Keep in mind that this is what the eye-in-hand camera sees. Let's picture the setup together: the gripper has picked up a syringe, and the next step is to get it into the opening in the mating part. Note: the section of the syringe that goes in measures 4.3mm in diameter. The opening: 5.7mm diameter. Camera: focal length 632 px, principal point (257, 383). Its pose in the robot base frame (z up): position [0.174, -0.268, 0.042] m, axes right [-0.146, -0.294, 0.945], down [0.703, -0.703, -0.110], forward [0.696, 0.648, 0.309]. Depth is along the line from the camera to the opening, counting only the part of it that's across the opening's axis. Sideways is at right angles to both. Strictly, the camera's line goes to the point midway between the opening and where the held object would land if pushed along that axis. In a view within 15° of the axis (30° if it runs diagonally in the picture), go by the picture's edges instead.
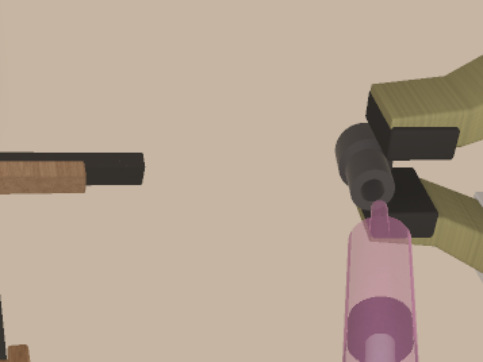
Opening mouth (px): (372, 190)
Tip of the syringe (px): (379, 207)
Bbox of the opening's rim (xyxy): [360, 179, 384, 201]
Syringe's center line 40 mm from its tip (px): (379, 334)
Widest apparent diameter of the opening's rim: 25 px
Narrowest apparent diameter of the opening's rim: 21 px
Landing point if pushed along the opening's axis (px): (373, 185)

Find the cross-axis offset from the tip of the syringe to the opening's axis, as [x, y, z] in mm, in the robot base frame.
[1.3, -0.1, 0.3]

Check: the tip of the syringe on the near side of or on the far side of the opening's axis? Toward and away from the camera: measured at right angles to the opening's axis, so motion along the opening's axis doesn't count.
Near side

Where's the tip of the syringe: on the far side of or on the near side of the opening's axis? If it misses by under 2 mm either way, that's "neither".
neither

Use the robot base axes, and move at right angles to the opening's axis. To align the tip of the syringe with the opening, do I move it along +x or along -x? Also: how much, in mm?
+x, 1 mm

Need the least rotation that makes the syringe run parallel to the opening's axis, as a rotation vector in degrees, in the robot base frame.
[-7, 2, -5]

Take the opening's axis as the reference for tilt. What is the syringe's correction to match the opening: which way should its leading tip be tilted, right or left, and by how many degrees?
Left, 8 degrees

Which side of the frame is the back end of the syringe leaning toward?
Left

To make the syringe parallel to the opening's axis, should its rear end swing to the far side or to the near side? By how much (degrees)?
Near side, 1°

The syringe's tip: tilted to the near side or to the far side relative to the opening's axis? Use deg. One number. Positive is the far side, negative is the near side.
-1

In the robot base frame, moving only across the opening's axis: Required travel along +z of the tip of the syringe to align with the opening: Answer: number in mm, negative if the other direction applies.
0
